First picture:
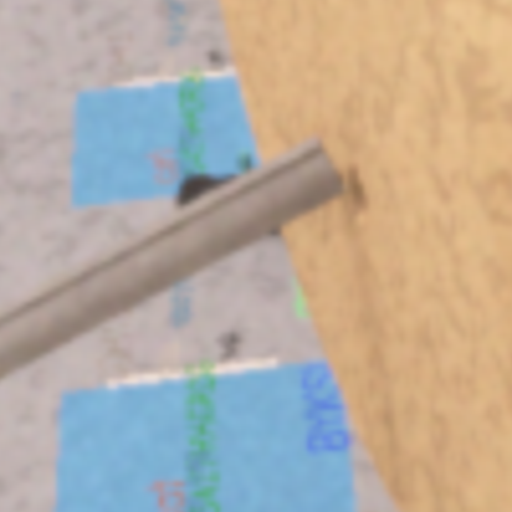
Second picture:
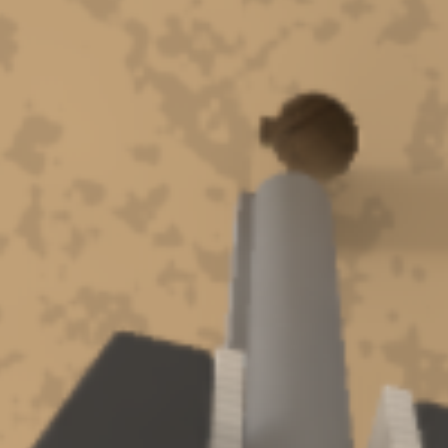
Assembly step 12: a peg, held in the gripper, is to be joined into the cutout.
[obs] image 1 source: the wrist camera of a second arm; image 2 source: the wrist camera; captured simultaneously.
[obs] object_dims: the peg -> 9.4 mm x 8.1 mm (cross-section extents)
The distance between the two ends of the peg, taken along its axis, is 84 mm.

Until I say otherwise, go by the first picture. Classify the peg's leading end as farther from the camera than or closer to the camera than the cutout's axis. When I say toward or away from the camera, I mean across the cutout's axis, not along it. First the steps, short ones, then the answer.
The first picture: tip at (333, 165), cutout at (359, 199)
The second picture: tip at (290, 211), cutout at (315, 137)
Let g be the gap along the axis, d the offset away from the first picture's camera, and s the offset downward in the first picture
s ≈ -5.2 mm
In the first picture it looks 2.4 mm out along the axis: 0.98 g + 0.22 d = 2.4
In the second picture it looks 4.9 mm across the axis (down is positive): 0.99 d + 0.12 s = 4.9
Solving: g = 1.2 mm, d = 5.6 mm
Answer: farther

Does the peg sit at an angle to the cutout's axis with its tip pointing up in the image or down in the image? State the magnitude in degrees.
up, 13°

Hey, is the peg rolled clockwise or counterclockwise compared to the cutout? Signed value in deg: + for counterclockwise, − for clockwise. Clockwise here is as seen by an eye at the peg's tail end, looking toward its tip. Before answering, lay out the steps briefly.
Across its tip, its midline runs from (321, 142) to (344, 188)
Matched to the cutout, that would run from (319, 138) to (346, 192)
So it's rolled about 10° clockwise
Answer: -10

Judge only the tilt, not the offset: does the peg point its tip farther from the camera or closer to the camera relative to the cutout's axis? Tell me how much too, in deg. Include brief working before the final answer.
If it were straight, the peg would be seen about 78° from end-on
It's seen about 88° from end-on
Its tail end leans 88 - 78 = 10° farther from the camera, so its tip points closer to the camera
Answer: closer, 10°

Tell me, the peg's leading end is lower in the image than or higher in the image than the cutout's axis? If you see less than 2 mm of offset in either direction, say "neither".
higher
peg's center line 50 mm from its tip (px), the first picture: (28, 330)
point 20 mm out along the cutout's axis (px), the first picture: (224, 234)
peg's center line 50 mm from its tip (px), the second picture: (293, 375)
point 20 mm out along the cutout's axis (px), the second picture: (257, 173)
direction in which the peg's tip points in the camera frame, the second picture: [0.00, -0.18, 0.98]
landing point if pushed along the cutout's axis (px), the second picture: (293, 208)
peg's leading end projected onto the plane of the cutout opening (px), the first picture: (341, 163)

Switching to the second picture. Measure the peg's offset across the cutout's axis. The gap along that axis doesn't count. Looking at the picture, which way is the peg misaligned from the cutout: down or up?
Down

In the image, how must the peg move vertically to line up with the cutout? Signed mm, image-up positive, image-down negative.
+7.3 mm

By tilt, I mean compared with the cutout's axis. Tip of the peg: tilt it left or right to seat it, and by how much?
Right by 16°

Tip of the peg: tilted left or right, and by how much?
Left by 16°

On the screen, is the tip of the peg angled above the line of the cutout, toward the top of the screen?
Yes

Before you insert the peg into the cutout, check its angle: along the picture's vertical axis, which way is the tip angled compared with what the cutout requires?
Up
